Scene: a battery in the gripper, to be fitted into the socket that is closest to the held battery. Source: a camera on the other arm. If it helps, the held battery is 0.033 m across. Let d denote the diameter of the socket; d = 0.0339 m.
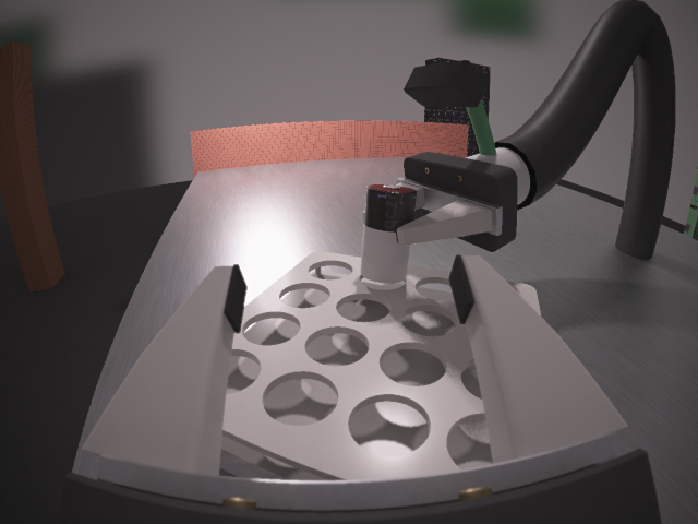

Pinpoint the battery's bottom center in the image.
[383, 273]
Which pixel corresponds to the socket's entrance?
[382, 278]
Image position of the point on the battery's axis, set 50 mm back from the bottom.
[390, 204]
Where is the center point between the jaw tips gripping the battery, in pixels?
[380, 227]
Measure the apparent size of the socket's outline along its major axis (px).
47 px
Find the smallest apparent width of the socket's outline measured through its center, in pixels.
21 px
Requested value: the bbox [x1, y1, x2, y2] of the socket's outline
[359, 268, 406, 290]
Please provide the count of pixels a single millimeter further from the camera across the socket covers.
0.6
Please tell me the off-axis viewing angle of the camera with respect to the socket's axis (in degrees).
63°
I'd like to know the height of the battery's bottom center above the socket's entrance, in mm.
3.9 mm
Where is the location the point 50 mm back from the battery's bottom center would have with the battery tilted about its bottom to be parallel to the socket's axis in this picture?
[385, 205]
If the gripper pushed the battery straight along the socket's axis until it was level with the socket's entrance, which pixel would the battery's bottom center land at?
[383, 278]
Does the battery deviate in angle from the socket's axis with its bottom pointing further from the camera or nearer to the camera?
Nearer
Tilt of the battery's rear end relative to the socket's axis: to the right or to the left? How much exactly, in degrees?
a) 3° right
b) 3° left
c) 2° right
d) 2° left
a
